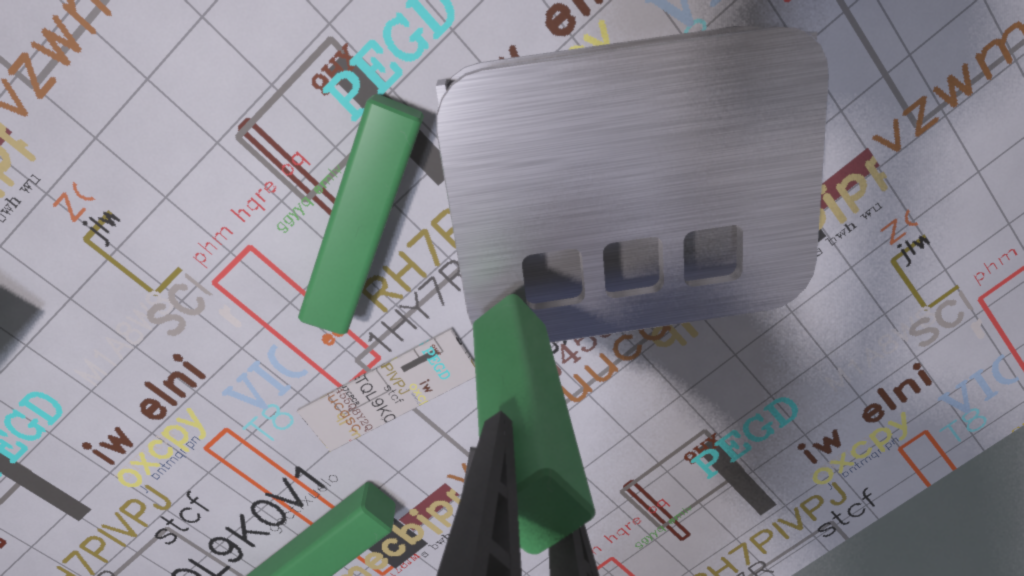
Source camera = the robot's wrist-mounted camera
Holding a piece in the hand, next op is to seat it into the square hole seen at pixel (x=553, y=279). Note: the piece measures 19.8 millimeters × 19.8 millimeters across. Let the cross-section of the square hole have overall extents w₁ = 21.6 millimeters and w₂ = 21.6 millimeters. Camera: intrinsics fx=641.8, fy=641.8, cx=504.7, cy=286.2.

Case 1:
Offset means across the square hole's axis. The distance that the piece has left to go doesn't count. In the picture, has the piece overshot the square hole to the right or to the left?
It has overshot to the left.
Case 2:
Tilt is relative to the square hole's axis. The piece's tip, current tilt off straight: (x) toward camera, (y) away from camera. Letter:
x
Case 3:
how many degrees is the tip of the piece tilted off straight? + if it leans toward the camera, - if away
+2°
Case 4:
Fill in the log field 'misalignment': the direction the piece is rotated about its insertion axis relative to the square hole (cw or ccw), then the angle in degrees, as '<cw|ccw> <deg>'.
ccw 32
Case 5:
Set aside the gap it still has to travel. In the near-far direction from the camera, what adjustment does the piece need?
Move it nearer the camera.
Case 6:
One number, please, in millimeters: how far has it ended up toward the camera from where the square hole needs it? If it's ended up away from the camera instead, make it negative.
-8 mm
